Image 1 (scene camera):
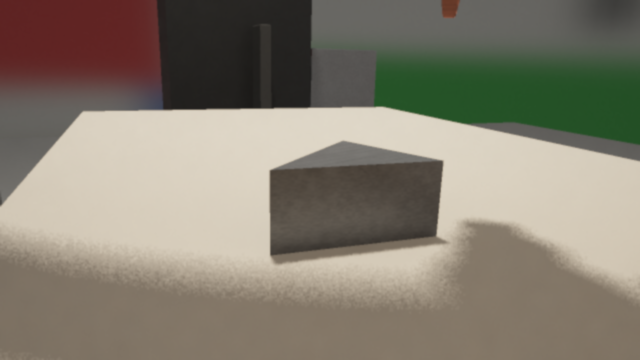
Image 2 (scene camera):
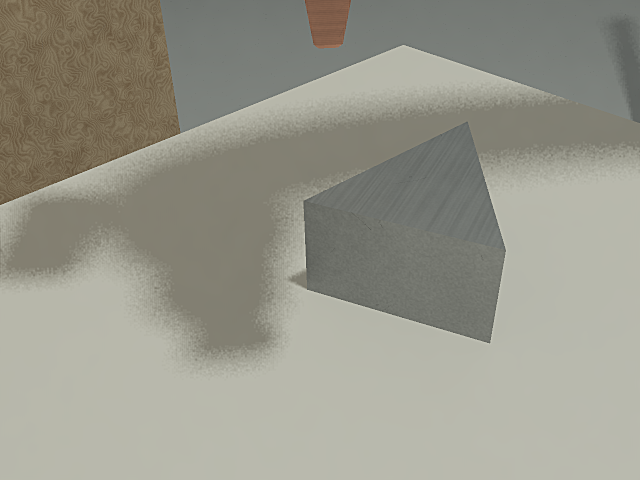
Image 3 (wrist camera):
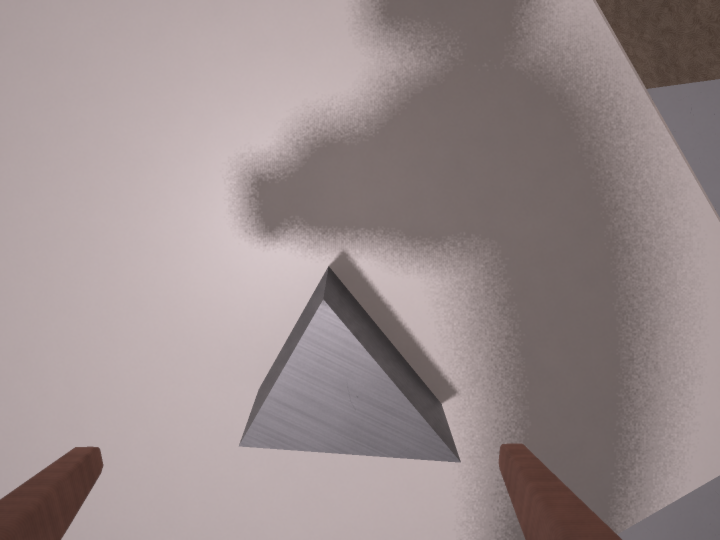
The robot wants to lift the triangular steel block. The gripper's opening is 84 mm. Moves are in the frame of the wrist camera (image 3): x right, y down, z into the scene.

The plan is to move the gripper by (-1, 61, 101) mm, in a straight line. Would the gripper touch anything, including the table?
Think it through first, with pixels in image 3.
Path of the gripper's tip: (302, 455) to (330, 500)
Height above the table: 115 mm to 38 mm
Nothing is in the way.
Answer: No.

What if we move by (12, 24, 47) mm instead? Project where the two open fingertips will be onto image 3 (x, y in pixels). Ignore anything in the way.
(227, 471) and (491, 469)
